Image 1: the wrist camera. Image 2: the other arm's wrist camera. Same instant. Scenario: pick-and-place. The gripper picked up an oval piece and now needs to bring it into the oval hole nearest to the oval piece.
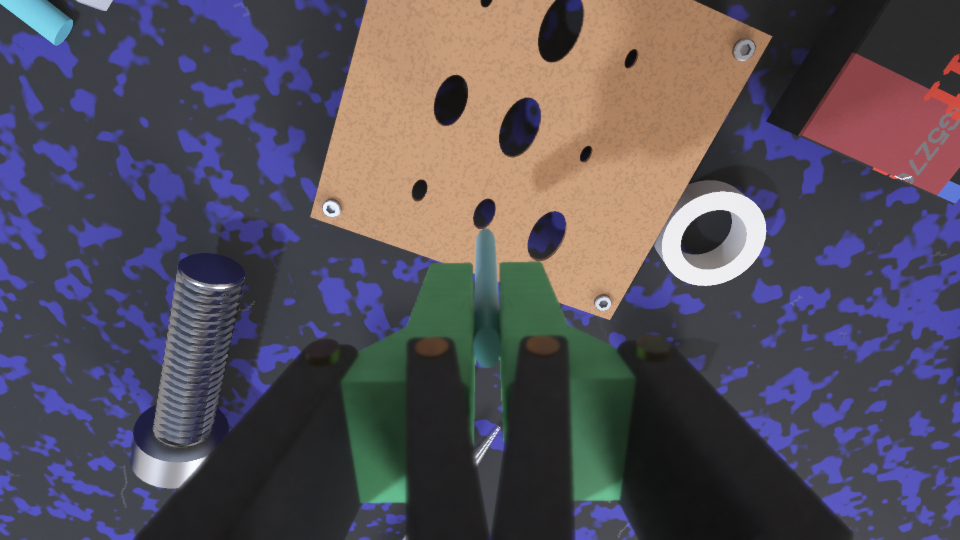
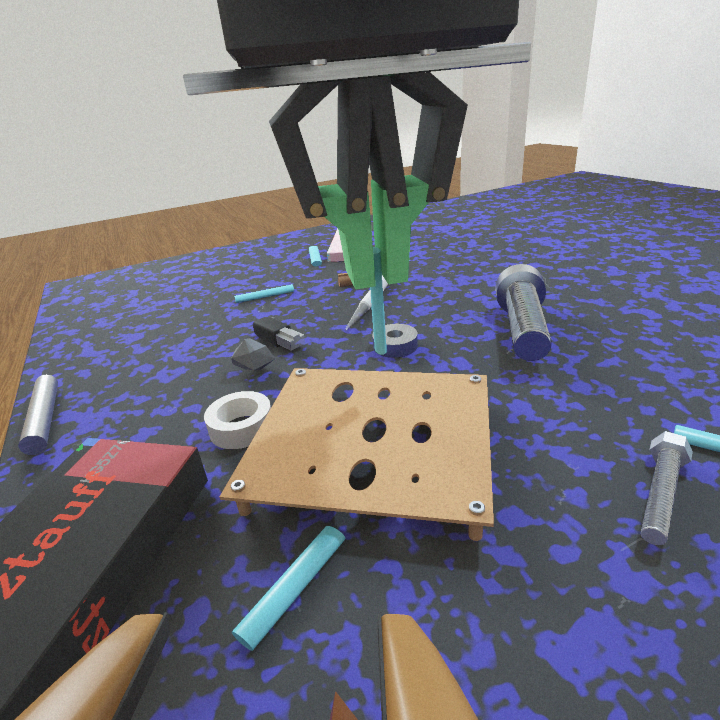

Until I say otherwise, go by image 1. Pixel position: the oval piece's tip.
(485, 244)
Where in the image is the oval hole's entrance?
(484, 214)
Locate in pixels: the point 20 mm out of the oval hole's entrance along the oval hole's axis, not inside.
(484, 240)
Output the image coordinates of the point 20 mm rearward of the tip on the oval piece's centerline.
(486, 280)
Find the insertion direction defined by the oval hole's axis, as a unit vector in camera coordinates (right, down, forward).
[0.00, -0.45, 0.89]
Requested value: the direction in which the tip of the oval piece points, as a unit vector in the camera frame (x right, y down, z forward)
[0.00, -0.45, 0.89]
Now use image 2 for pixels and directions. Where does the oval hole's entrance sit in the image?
(383, 393)
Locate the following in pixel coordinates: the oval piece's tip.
(380, 349)
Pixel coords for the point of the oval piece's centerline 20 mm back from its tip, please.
(377, 310)
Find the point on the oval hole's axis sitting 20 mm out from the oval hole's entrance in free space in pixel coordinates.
(381, 358)
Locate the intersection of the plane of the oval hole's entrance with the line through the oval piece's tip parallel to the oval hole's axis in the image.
(383, 394)
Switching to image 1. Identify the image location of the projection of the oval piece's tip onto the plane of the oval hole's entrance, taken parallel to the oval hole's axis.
(485, 211)
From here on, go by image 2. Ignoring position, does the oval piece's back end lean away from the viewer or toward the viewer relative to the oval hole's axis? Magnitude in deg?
0°
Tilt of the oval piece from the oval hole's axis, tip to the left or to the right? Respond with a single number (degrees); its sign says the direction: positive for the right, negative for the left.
0
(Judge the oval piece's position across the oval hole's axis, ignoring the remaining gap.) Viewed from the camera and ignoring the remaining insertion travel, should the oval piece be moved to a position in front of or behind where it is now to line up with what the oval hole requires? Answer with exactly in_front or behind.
behind
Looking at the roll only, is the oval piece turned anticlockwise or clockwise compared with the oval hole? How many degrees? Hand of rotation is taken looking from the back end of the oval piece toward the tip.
22° anticlockwise
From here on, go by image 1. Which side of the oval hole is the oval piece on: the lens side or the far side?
the lens side
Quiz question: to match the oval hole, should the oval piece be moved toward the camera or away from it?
Away from it
